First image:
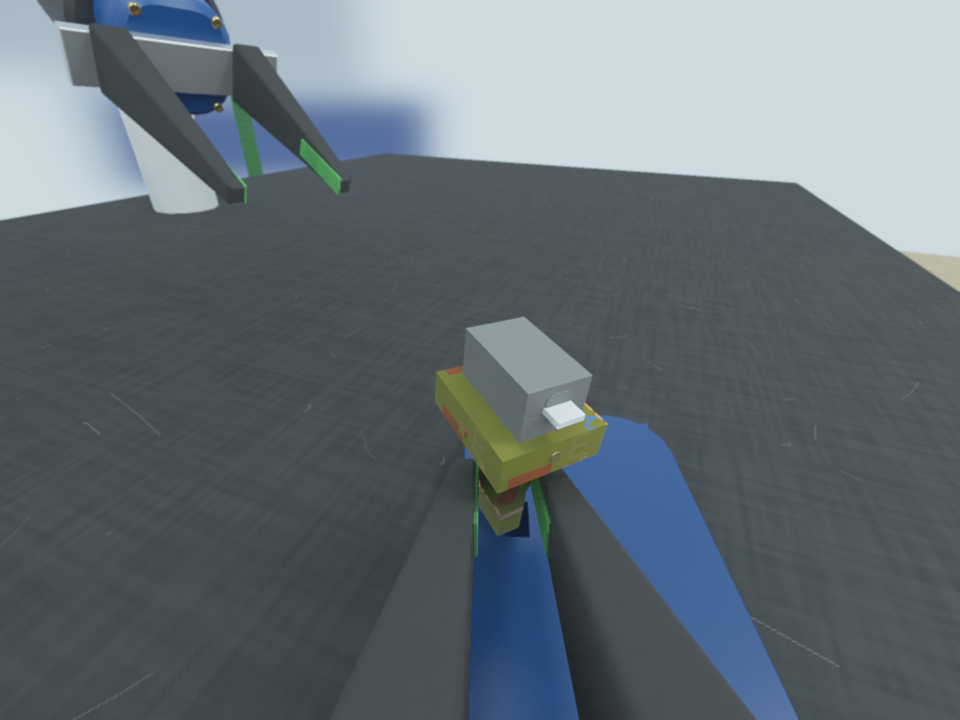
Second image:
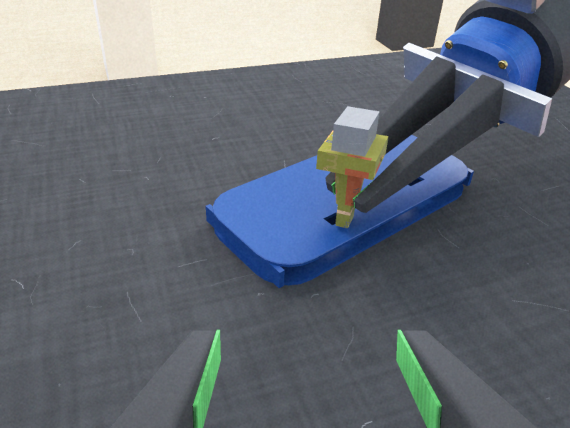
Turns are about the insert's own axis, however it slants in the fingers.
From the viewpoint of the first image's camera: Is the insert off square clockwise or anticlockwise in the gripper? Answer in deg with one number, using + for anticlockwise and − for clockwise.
+29

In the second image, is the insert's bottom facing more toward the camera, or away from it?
away
